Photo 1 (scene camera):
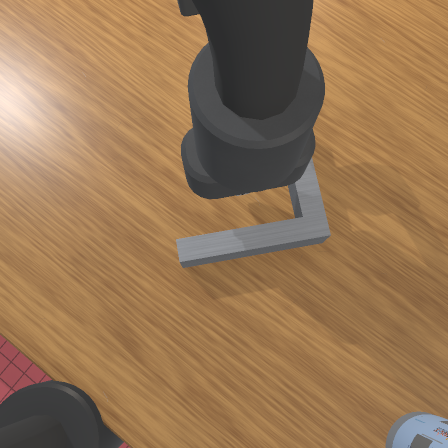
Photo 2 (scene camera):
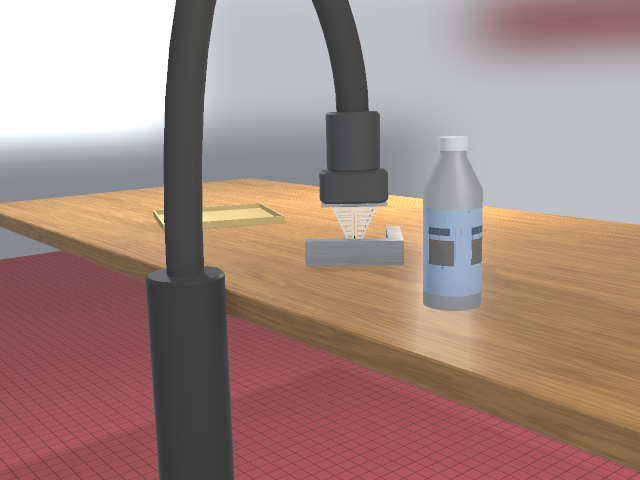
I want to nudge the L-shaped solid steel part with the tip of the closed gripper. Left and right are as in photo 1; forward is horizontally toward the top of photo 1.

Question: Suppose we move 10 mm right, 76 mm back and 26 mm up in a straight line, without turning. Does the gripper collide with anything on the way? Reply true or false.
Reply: true
